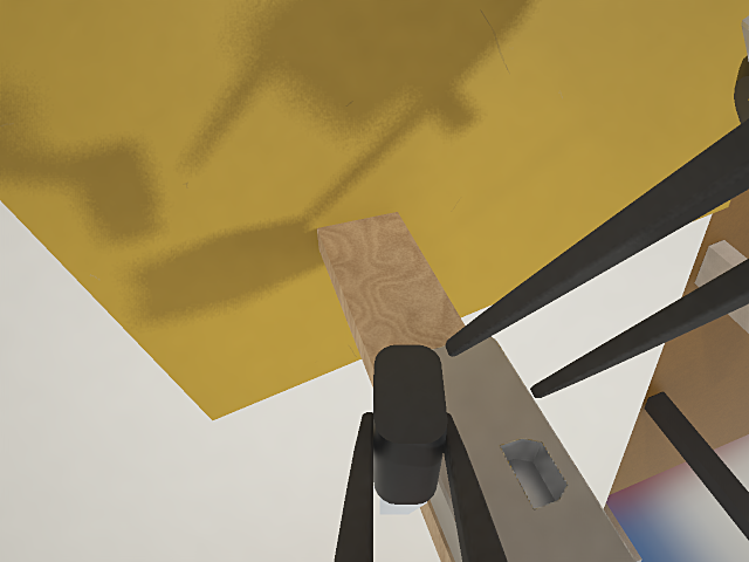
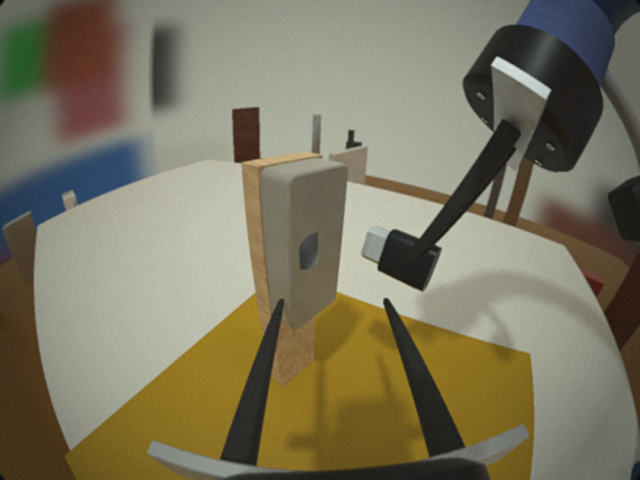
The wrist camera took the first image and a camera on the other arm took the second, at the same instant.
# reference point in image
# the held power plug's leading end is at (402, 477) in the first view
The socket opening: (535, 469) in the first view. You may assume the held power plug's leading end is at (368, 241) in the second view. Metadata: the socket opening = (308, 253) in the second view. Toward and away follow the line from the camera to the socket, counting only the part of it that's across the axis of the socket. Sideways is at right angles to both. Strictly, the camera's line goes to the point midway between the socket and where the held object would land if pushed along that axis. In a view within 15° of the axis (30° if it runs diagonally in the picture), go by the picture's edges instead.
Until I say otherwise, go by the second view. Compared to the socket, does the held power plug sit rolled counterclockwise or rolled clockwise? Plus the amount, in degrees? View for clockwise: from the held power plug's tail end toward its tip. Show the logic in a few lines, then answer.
Across its tip, its midline runs from (363, 256) to (373, 226)
Matched to the socket, that would run from (366, 255) to (371, 226)
So it's rolled about 18° clockwise
Answer: clockwise, 18 degrees
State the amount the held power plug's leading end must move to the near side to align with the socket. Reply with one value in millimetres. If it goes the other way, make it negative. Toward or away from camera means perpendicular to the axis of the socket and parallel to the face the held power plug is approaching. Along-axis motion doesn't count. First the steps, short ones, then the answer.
The second view: tip at (368, 241), socket at (308, 253)
The first view: tip at (402, 477), socket at (535, 469)
Let g be the gap along the axis, d the offset away from the second view's camera, and s the offset downward in the second view
s ≈ -21.3 mm
In the second view it looks 31.1 mm out along the axis: 0.82 g + 0.58 d + 0.06 s = 31.1
In the first view it looks -32.5 mm across the axis (right is positive): -0.96 d - 0.26 s = -32.5
Solving: g = 11.5 mm, d = 39.6 mm
Answer: 39.6
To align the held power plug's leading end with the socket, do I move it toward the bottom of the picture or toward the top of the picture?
down
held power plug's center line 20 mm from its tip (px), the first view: (404, 444)
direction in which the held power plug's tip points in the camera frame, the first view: [0.00, 0.71, 0.70]
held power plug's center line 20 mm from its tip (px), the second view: (395, 253)
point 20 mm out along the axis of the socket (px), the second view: (337, 268)
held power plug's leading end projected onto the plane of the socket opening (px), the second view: (354, 235)
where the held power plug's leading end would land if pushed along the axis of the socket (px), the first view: (400, 494)
